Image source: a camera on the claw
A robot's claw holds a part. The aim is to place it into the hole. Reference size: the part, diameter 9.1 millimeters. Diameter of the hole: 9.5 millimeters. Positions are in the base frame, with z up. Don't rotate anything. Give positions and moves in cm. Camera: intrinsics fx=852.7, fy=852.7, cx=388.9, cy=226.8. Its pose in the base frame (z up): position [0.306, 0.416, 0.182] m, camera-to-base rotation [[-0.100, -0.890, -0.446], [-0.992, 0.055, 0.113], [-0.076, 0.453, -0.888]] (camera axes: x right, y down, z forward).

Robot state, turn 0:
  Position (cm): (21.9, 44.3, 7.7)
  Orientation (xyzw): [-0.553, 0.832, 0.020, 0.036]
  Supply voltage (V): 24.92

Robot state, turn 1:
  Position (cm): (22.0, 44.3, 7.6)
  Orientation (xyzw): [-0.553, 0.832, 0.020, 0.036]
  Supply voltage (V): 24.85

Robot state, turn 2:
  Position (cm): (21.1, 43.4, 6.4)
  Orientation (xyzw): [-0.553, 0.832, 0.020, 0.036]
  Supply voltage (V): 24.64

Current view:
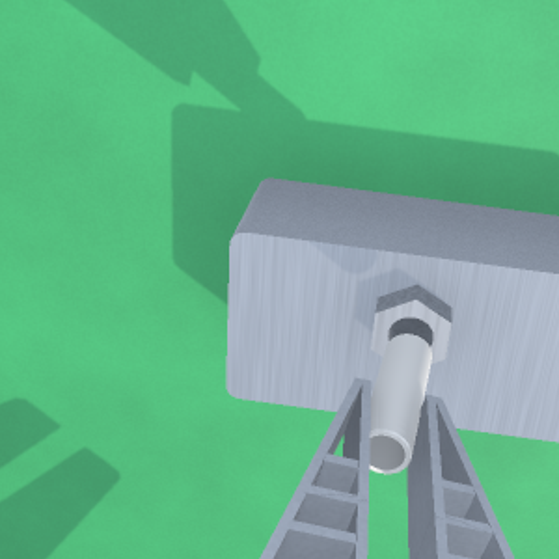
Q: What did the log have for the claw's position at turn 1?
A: (22.0, 44.3, 7.6)
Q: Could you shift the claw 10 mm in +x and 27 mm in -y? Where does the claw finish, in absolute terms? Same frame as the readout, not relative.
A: (22.1, 40.7, 6.4)
